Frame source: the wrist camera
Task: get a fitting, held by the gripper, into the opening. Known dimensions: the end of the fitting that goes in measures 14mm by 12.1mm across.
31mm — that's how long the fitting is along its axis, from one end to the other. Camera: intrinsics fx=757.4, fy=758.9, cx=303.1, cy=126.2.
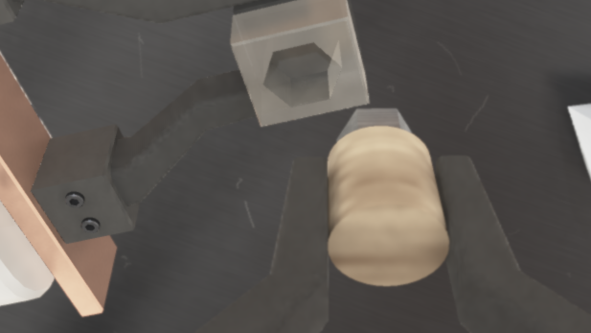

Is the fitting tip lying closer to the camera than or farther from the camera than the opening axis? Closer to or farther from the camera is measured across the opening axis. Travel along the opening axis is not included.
Farther
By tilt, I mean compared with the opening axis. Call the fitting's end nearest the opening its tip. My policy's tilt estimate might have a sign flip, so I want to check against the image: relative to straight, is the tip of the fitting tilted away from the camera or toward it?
The tip is tilted away from the camera.
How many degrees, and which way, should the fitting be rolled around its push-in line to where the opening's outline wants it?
13° counterclockwise.
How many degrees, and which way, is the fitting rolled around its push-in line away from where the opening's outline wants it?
13° clockwise.
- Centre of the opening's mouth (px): (302, 76)
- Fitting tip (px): (375, 137)
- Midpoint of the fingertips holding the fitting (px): (381, 183)
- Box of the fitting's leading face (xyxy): [340, 108, 411, 164]
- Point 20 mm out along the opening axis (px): (305, 150)
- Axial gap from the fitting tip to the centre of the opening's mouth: 4.5 mm
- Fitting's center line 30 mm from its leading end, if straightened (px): (396, 265)
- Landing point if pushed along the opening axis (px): (373, 121)
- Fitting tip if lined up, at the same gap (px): (302, 91)
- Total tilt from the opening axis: 10°
